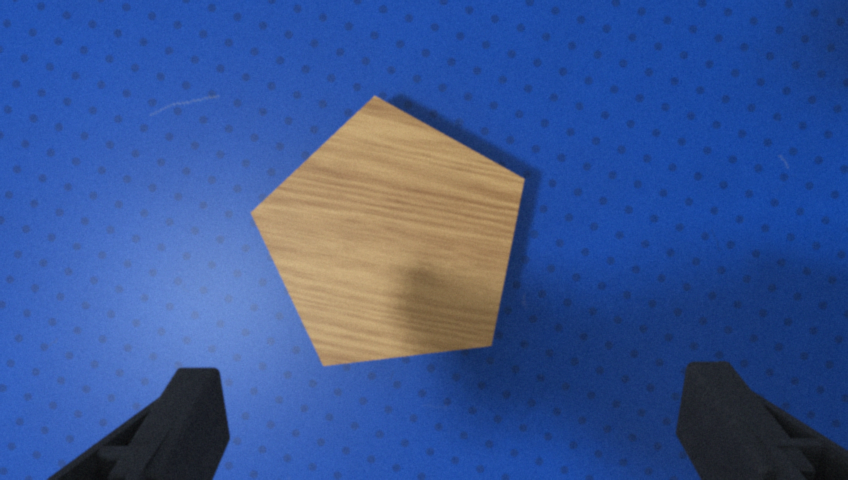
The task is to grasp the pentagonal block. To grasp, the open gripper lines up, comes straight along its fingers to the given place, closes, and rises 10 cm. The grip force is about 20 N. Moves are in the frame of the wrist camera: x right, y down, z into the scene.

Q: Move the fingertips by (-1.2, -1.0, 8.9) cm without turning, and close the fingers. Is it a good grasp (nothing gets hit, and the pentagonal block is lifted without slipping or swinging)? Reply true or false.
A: true
